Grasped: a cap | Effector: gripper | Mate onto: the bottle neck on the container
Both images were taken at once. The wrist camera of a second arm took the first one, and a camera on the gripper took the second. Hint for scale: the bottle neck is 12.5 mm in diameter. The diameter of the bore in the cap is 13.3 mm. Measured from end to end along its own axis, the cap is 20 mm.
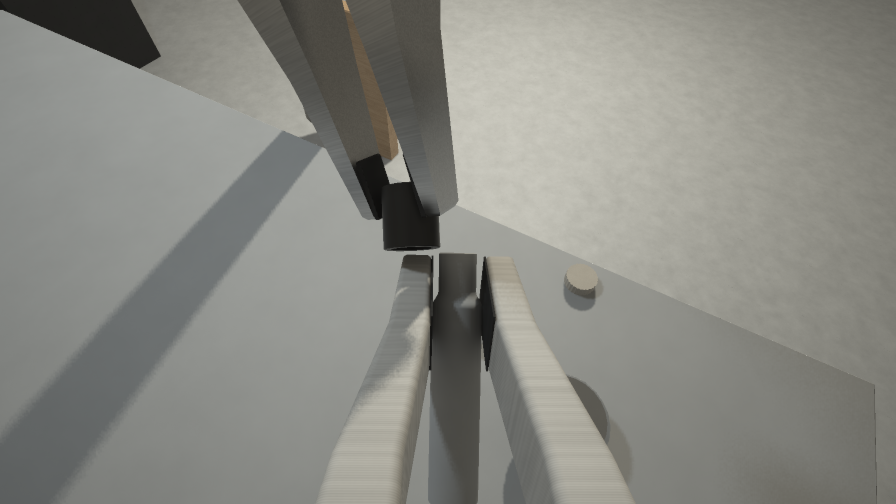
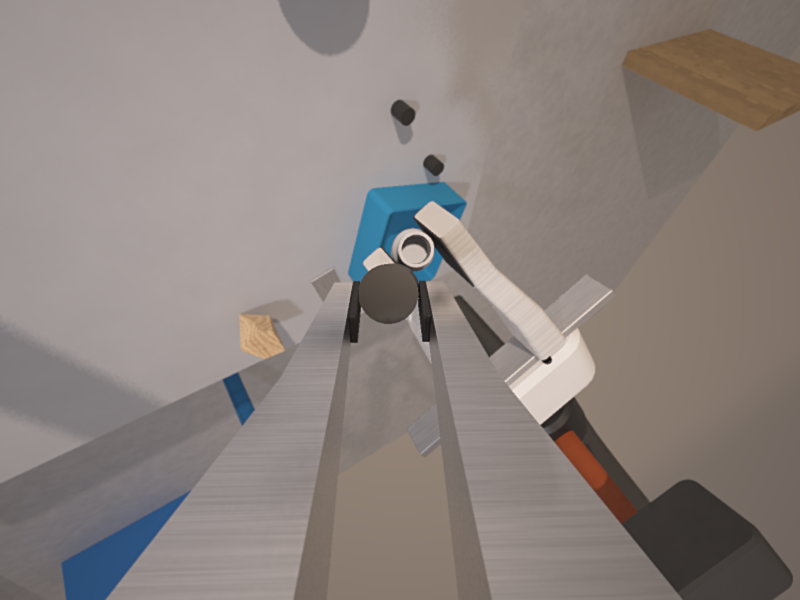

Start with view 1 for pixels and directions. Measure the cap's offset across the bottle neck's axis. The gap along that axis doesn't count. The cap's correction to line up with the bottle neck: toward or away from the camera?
Away
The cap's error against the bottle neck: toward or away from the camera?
Toward
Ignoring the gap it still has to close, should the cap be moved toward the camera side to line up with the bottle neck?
No
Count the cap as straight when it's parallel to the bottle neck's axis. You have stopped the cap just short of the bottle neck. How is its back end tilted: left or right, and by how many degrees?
Left, 4°
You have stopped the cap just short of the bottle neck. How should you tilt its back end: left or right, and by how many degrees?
Right, 4°
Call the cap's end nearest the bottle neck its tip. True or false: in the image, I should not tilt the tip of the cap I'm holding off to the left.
False
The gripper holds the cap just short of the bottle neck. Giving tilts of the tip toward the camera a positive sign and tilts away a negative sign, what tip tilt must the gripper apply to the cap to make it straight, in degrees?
-4°
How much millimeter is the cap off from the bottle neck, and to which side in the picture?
15 mm to the left
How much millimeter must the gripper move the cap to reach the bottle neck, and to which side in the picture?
15 mm to the right
